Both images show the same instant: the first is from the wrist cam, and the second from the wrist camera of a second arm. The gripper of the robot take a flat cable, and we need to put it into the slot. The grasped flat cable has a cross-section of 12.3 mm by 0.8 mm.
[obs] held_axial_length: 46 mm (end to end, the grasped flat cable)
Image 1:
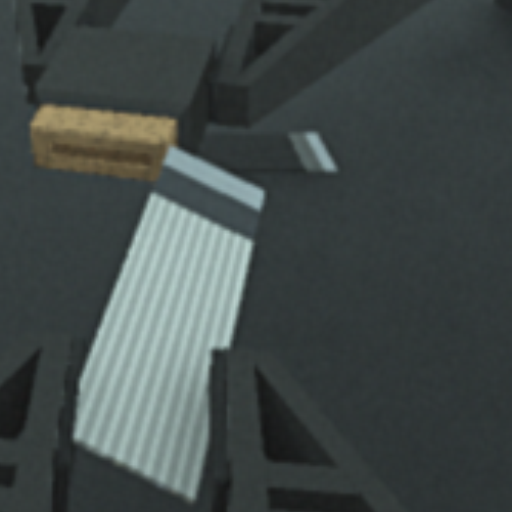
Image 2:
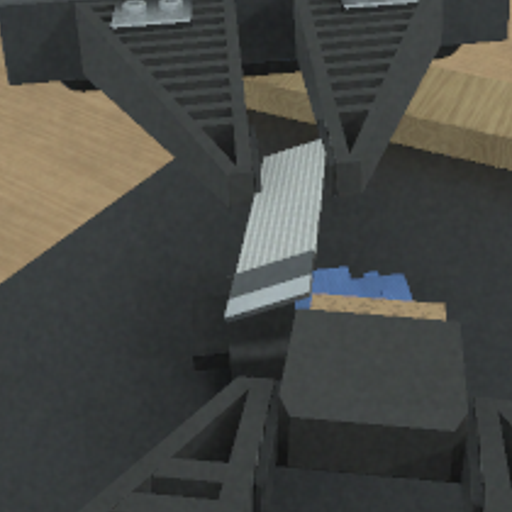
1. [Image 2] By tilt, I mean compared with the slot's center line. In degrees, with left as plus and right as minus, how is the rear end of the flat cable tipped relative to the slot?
+2°
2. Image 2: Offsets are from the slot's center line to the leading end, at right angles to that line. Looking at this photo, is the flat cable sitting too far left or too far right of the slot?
It's sitting too far left.
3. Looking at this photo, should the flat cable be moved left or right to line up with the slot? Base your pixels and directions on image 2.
It should be moved right.
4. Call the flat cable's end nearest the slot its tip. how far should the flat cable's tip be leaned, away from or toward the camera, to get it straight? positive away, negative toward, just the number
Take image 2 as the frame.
-4°
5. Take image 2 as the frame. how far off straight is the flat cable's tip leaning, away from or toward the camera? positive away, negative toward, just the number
+4°
